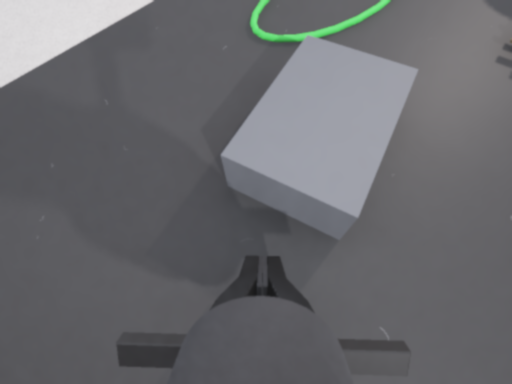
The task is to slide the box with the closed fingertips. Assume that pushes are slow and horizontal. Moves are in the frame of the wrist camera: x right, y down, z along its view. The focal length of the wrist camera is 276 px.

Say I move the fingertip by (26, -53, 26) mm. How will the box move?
It slides along with almost no turn.
